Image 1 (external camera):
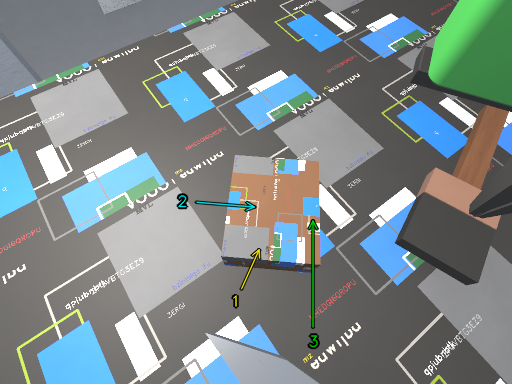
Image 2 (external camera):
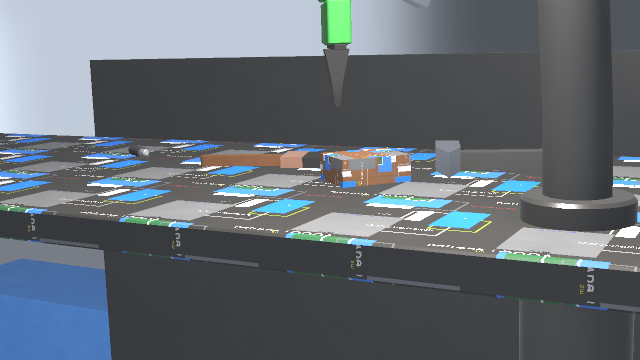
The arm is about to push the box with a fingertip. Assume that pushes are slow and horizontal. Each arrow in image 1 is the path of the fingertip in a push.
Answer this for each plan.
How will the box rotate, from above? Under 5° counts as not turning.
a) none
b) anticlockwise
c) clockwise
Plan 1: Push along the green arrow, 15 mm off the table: b
